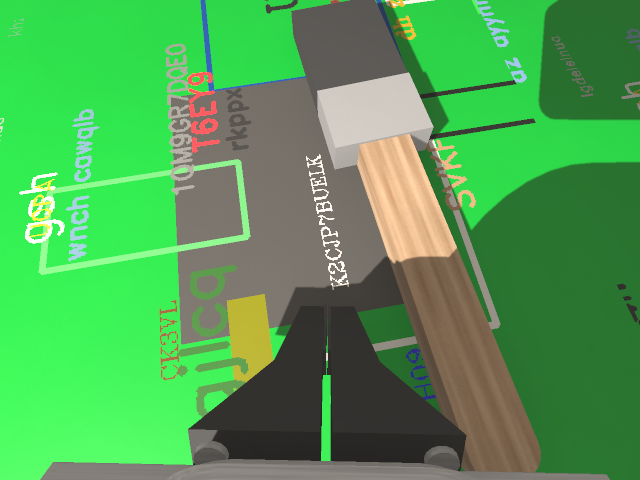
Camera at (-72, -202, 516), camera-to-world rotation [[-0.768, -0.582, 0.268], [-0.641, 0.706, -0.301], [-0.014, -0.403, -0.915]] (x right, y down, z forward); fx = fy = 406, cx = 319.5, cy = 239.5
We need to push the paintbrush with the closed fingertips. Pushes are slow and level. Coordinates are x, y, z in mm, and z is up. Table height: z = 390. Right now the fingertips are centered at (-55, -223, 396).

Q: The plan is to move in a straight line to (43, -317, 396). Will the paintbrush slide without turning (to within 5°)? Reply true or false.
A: true

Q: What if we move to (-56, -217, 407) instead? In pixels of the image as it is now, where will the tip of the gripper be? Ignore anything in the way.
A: (315, 327)
